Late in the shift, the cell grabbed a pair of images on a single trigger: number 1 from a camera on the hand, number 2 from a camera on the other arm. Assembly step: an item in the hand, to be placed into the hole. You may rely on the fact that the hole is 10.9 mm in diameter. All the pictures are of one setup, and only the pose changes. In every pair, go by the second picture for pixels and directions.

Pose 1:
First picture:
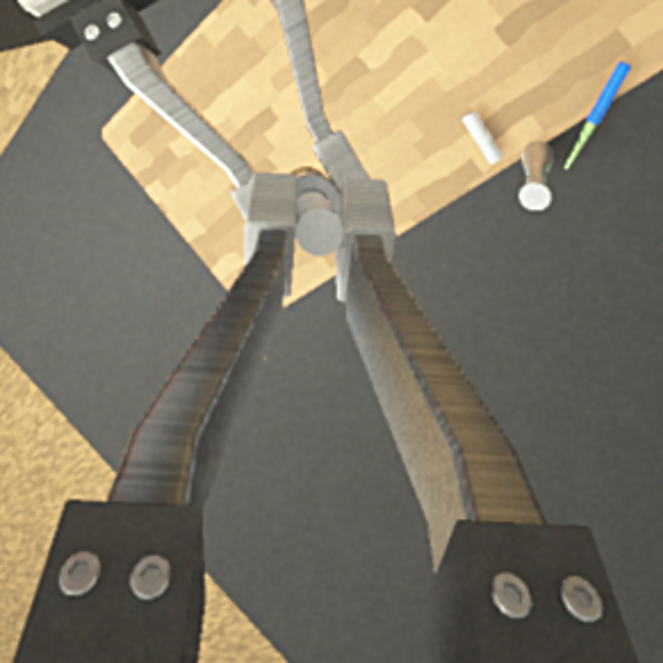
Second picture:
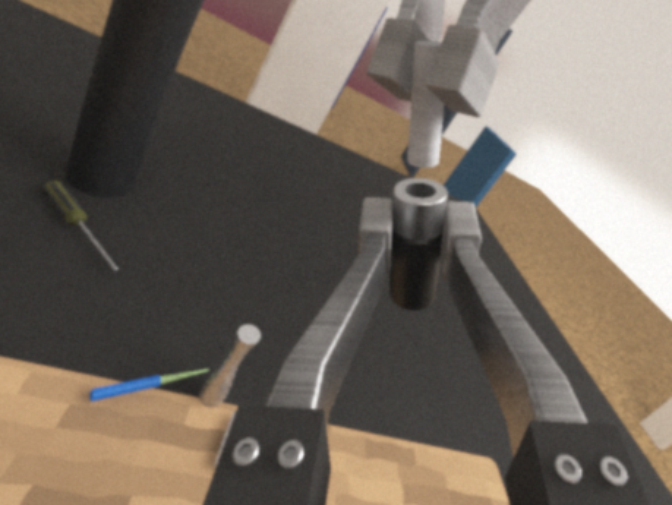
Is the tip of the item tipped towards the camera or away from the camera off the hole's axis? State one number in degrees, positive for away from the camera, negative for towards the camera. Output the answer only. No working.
0.0

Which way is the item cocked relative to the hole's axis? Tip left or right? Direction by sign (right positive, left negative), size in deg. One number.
0.0

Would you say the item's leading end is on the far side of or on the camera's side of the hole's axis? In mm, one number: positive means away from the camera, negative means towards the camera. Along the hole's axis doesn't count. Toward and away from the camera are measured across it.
0.0
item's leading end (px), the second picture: (422,160)
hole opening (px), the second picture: (420,190)
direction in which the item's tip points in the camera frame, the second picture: [-0.04, 0.89, 0.46]

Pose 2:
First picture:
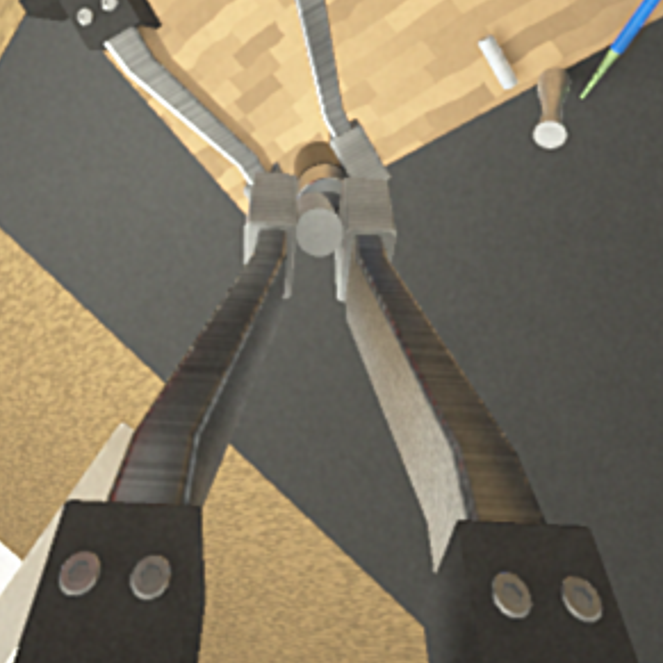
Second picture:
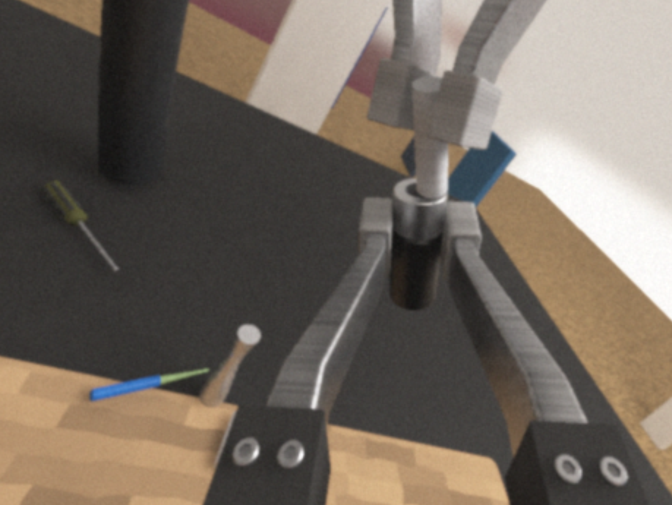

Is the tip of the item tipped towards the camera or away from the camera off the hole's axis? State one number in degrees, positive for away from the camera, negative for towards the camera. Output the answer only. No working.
10.9

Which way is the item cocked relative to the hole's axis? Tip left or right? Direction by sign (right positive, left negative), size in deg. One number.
5.1

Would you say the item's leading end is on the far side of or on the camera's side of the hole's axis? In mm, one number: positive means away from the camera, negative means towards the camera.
-2.4
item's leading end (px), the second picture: (431,187)
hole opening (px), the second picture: (420,190)
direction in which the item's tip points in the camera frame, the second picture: [0.07, 0.79, 0.61]

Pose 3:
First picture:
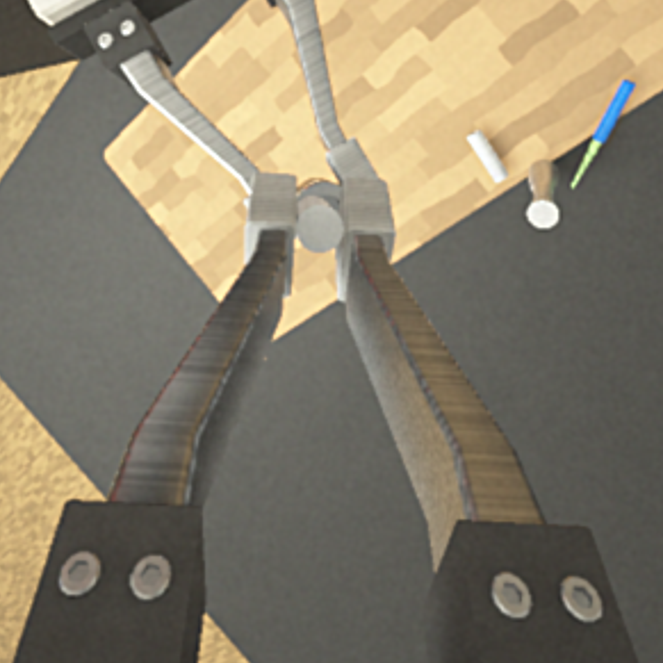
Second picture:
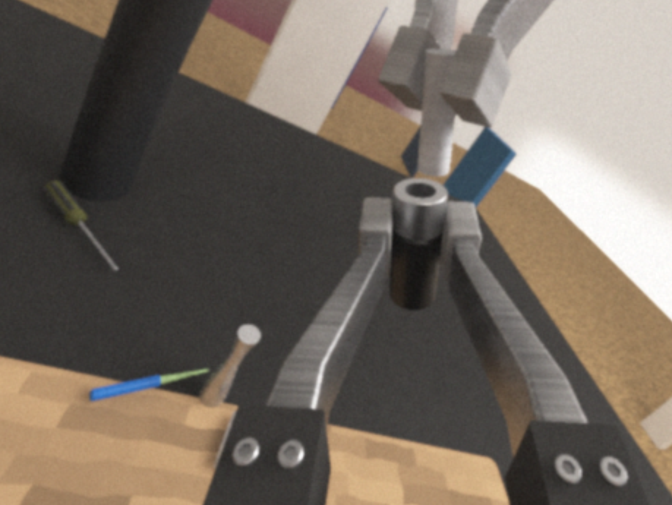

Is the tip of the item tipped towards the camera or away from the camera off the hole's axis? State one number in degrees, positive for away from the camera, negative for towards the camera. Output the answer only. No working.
0.0

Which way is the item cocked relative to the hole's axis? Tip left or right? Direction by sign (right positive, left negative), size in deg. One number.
0.0

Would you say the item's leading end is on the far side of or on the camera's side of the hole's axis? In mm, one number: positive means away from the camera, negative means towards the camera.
-2.1
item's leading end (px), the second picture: (433,169)
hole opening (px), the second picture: (420,190)
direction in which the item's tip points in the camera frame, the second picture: [-0.04, 0.89, 0.46]
